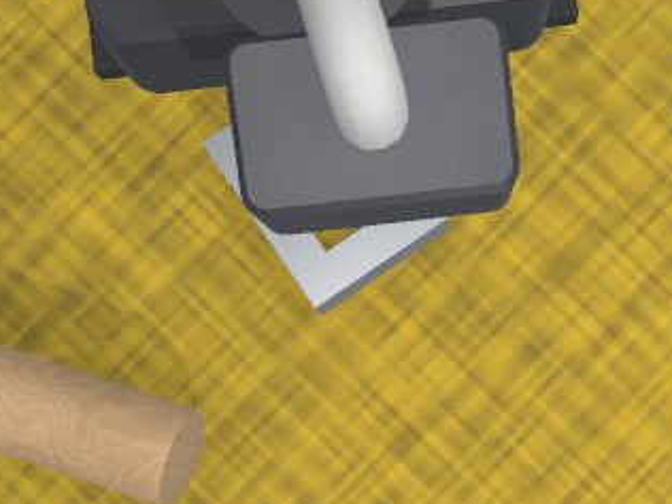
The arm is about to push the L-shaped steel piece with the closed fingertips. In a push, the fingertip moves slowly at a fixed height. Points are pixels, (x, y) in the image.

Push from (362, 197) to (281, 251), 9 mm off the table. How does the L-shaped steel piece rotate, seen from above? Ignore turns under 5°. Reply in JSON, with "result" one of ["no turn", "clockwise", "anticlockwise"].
{"result": "no turn"}
